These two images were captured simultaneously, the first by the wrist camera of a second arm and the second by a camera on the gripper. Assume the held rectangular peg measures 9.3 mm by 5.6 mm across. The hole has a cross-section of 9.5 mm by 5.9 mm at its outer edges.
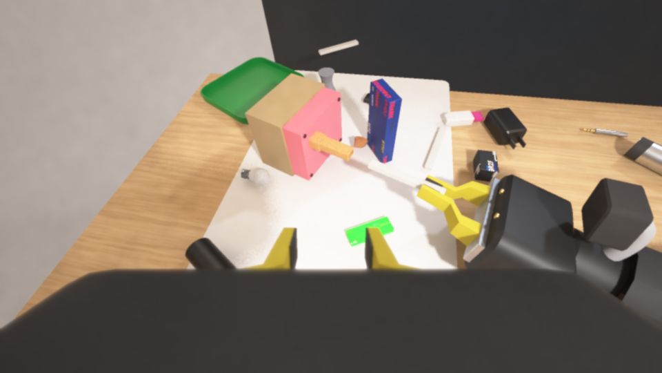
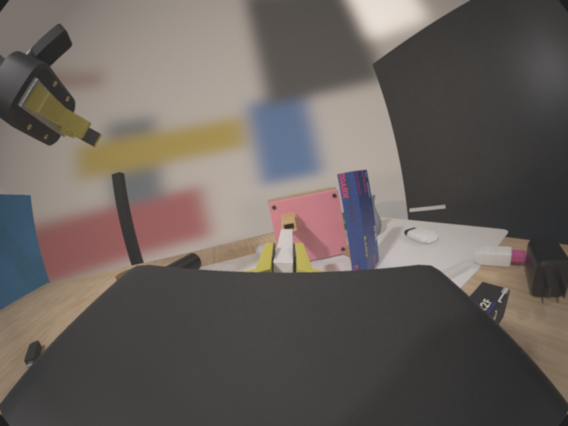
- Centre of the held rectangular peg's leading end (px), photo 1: (369, 163)
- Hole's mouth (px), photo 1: (350, 154)
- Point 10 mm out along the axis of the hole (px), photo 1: (359, 157)
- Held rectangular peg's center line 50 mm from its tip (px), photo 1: (416, 182)
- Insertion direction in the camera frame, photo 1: [-0.85, -0.39, 0.35]
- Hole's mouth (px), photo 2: (289, 227)
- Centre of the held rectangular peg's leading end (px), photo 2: (286, 232)
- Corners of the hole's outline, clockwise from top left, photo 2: (283, 224), (293, 222), (294, 229), (284, 231)
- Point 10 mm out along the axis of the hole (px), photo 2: (289, 229)
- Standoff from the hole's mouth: 23.1 mm
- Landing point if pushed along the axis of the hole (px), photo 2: (287, 227)
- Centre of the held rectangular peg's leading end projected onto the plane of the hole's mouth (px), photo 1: (350, 155)
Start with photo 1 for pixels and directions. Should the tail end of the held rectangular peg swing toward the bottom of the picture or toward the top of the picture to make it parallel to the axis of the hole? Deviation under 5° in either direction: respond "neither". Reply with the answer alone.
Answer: neither
